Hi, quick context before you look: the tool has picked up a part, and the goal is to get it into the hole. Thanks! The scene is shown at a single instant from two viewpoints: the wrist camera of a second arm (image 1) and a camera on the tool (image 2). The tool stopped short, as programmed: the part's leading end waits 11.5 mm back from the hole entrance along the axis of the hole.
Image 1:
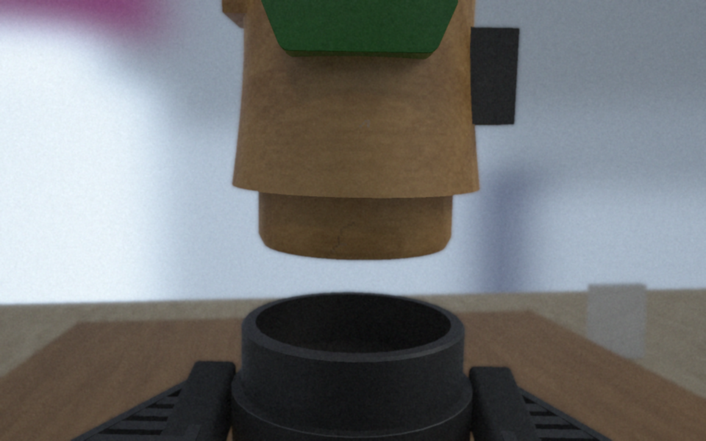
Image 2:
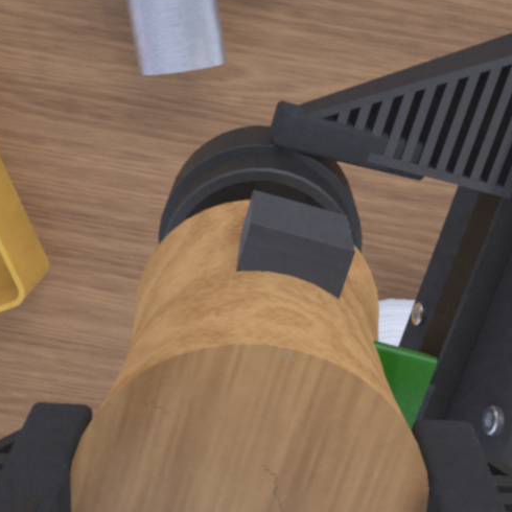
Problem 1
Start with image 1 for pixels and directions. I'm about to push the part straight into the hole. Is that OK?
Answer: Yes. It's lined up and straight, so push it straight in.
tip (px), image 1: (354, 242)
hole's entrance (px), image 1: (353, 319)
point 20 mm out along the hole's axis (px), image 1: (355, 183)
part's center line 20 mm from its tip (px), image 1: (357, 101)
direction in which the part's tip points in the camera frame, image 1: [-0.02, 0.99, 0.14]
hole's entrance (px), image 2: (259, 263)
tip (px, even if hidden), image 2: (257, 292)
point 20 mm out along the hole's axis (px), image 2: (256, 316)
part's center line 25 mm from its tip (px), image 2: (254, 373)
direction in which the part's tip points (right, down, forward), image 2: [0.01, -0.30, 0.95]
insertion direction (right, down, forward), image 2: [0.01, -0.30, 0.95]
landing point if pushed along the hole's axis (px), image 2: (259, 263)
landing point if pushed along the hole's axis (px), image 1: (353, 319)
